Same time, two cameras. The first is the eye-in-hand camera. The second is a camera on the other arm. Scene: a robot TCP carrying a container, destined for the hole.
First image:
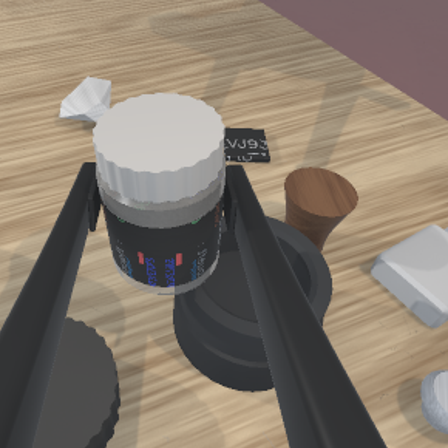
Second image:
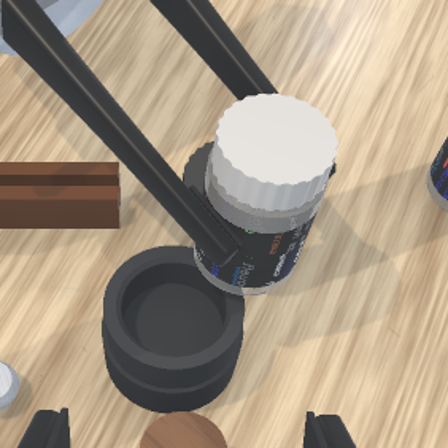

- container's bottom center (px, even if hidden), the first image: (165, 251)
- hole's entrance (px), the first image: (254, 267)
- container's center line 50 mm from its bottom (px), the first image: (159, 157)
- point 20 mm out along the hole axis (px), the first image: (263, 235)
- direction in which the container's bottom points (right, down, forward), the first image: [0.08, 0.74, 0.67]
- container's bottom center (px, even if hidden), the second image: (243, 255)
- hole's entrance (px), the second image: (174, 304)
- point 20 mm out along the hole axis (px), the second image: (175, 277)
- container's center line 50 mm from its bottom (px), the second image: (269, 165)
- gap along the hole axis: 4 mm
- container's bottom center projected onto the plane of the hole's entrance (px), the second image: (242, 261)
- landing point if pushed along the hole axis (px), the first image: (165, 256)
